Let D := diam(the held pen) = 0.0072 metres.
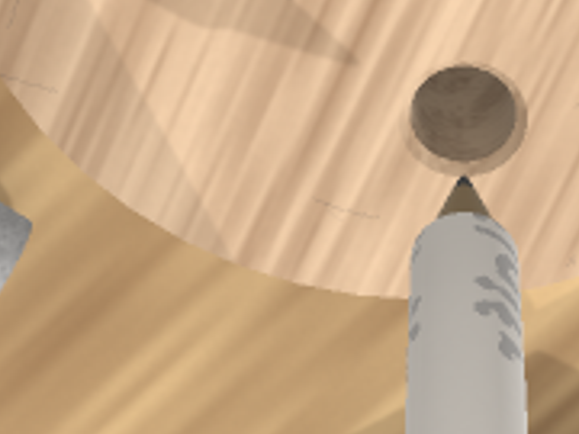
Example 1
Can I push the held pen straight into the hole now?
Yes. It's lined up and straight, so push it straight in.

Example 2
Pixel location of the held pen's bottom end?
[463, 179]

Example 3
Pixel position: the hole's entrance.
[463, 119]

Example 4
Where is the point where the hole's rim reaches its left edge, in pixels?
[409, 119]

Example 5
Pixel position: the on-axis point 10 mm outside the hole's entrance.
[463, 186]

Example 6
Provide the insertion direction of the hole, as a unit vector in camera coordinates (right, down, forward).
[0.00, -0.30, 0.95]

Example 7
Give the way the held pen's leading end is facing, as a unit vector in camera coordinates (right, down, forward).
[0.00, -0.30, 0.96]

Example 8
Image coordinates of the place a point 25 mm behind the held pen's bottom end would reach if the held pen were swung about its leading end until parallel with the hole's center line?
[465, 386]

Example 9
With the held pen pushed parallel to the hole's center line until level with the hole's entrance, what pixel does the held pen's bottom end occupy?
[463, 121]
